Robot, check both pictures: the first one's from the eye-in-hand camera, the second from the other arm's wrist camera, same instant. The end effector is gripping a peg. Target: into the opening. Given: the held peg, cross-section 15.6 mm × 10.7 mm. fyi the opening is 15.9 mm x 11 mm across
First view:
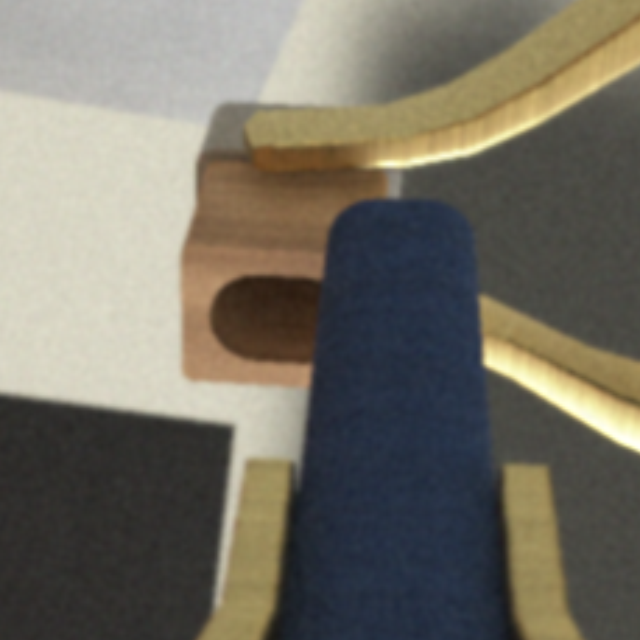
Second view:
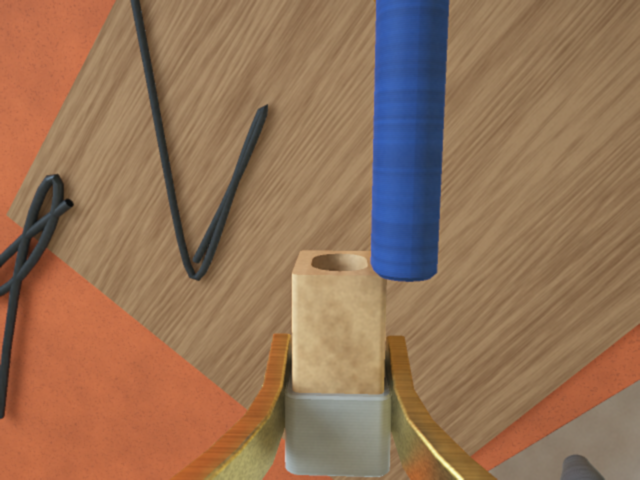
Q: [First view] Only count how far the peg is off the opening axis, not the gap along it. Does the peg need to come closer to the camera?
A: No.

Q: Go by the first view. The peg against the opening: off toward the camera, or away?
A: toward the camera

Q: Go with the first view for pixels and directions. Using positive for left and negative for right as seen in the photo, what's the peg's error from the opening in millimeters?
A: -12.0 mm

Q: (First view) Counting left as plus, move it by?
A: 12.0 mm

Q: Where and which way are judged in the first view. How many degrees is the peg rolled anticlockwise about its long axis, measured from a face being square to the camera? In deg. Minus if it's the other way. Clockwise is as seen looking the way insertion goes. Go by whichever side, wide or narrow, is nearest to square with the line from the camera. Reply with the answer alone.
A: 0

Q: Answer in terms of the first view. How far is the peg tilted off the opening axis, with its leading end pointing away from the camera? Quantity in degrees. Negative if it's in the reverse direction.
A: 0

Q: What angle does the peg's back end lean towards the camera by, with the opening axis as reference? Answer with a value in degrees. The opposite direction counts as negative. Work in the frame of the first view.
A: 0

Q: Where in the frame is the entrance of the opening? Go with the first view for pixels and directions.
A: (281, 320)

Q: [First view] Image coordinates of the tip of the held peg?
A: (400, 241)

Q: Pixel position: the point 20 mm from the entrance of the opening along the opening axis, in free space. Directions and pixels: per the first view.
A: (264, 422)

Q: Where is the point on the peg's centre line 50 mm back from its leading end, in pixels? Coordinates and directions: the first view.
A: (395, 542)

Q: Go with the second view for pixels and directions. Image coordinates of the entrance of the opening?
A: (339, 261)

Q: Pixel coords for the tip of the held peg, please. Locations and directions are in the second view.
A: (402, 271)

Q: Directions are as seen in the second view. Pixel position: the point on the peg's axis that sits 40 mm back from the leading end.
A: (410, 28)

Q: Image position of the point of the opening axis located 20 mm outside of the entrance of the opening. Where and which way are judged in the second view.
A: (340, 159)

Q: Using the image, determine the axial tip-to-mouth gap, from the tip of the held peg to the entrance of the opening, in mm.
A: 1.2 mm

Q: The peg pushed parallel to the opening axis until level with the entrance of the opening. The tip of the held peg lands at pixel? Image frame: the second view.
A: (402, 278)

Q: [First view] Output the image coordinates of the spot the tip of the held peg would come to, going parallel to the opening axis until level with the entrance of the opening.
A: (400, 236)

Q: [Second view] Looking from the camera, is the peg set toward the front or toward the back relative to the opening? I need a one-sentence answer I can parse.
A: It is set toward the front.

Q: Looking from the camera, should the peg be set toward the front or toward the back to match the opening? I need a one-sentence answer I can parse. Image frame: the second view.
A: It should be set toward the back.
